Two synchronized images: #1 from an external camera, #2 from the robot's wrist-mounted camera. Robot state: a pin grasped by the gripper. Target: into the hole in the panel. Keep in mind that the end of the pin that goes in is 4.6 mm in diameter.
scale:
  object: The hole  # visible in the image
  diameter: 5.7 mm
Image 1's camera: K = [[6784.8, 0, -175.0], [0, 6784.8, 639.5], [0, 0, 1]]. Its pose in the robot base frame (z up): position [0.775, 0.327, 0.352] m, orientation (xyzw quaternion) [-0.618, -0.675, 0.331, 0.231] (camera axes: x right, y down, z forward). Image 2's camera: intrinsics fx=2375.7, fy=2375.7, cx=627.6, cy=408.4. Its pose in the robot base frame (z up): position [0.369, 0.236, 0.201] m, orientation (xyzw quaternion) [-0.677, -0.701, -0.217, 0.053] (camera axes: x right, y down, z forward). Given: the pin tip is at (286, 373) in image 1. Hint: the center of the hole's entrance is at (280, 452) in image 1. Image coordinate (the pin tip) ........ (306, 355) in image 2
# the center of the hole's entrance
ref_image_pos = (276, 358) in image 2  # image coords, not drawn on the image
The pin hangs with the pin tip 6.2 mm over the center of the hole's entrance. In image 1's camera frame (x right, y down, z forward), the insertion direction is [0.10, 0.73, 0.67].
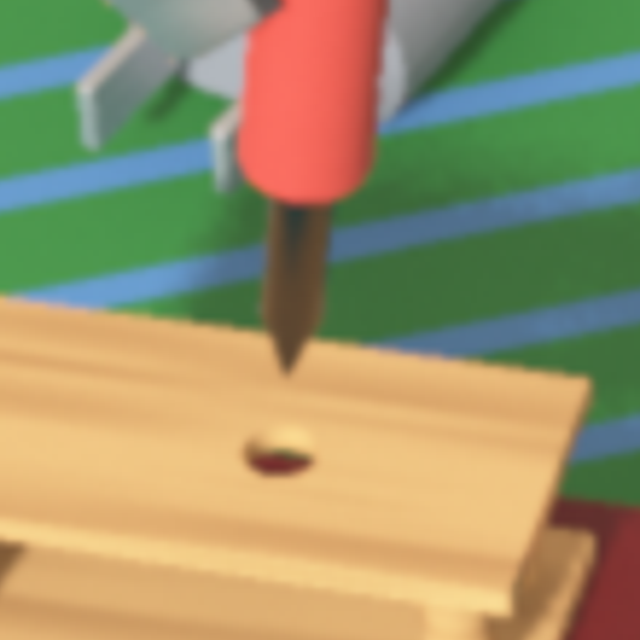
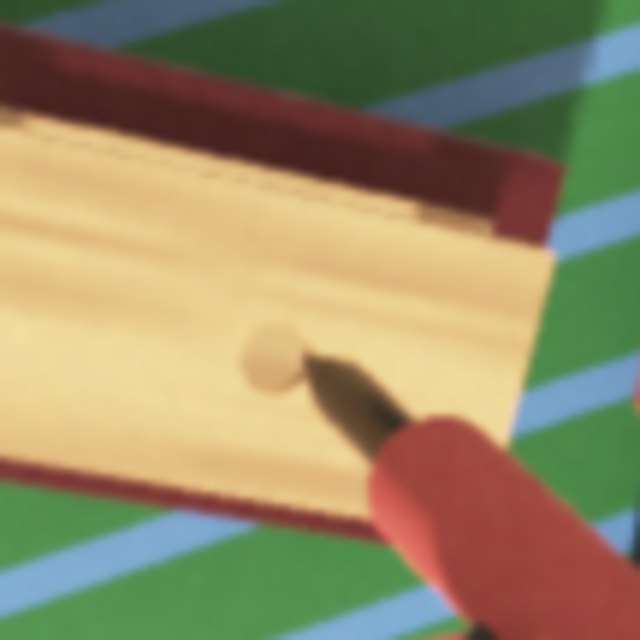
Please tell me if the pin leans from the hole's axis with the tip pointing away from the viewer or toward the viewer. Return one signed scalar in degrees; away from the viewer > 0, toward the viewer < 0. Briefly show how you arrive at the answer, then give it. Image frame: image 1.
If it were straight, the pin would be seen about 49° from end-on
It's seen about 41° from end-on
Its rear end leans 49 - 41 = 8° toward the viewer, so its tip points away from the viewer
Answer: 8

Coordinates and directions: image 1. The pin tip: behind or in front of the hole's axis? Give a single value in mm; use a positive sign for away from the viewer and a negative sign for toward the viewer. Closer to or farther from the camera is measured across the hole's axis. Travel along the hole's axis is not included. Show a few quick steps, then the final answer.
Image 1: tip at (286, 373), hole at (280, 452)
Image 2: tip at (306, 355), hole at (276, 358)
Let g be the gap along the axis, d the offset away from image 1's camera, and s the offset to the right in image 1
s ≈ 0.8 mm
In image 1 it looks 5.6 mm out along the axis: 0.75 g + 0.66 d = 5.6
In image 2 it looks 1.5 mm out along the axis: 0.31 g - 0.71 d + 0.63 s = 1.5
Solving: g = 6.3 mm, d = 1.3 mm
Answer: 1.3

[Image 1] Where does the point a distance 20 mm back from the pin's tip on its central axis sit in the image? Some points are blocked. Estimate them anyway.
(303, 187)

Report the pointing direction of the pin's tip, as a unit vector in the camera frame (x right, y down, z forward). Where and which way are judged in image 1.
[0.00, 0.62, 0.78]

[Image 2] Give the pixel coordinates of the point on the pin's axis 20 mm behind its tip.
(411, 459)

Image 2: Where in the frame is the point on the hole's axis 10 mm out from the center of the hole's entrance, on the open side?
(309, 387)

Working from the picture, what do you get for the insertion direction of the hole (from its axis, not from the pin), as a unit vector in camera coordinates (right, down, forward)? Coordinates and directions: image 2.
[-0.37, -0.23, 0.90]

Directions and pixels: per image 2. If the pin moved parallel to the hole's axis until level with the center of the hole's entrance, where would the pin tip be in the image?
(286, 338)

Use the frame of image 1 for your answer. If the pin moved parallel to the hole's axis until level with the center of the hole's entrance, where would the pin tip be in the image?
(291, 438)

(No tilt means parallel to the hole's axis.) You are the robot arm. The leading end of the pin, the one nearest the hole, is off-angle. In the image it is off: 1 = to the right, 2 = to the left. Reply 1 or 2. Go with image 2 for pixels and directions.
2
